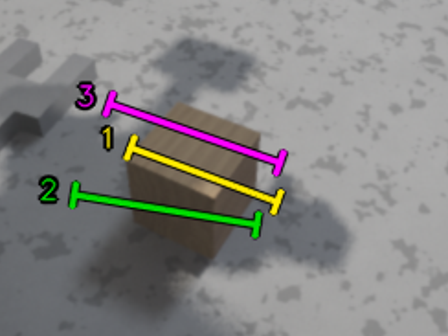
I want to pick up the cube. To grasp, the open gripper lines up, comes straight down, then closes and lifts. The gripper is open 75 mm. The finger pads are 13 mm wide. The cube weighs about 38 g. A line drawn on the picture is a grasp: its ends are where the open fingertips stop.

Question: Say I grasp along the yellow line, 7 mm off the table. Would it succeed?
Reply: Yes.
